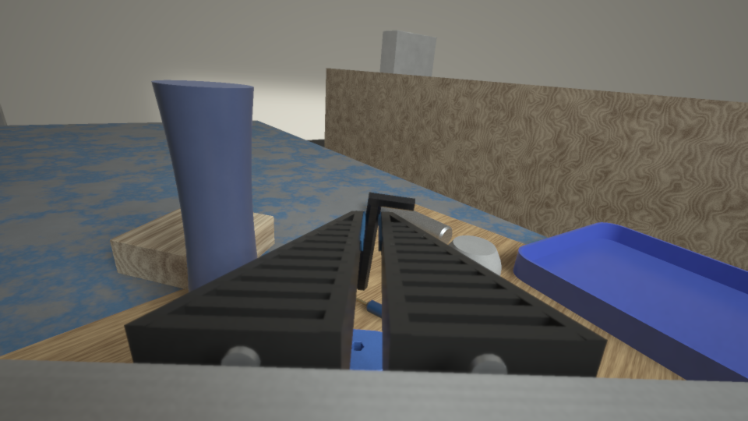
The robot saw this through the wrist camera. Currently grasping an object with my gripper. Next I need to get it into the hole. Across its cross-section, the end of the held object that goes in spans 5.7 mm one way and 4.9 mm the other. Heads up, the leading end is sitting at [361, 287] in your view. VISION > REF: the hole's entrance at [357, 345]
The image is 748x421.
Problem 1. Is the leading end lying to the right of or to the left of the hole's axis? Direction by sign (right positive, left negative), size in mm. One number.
0
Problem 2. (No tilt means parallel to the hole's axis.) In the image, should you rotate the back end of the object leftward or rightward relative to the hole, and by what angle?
Leftward, 4°
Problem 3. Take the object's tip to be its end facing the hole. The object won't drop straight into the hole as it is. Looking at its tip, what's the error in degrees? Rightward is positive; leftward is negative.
-4°
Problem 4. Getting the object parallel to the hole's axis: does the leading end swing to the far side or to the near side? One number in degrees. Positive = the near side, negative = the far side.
4
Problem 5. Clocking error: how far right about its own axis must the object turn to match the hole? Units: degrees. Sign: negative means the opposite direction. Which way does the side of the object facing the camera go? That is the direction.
-1
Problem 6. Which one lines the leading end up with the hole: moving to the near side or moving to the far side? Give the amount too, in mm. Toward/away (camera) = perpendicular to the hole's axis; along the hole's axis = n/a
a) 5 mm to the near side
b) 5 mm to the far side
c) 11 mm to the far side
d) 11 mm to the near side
a
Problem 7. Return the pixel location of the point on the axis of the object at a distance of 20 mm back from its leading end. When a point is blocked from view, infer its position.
[367, 250]
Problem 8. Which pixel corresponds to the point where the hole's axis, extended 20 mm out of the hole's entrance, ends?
[360, 311]
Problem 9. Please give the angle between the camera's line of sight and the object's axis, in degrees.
51°
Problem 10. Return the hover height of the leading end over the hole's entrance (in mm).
29 mm
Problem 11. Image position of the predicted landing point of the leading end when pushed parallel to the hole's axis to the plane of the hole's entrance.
[357, 337]
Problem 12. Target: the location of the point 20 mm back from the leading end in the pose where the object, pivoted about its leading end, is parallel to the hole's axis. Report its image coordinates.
[364, 248]
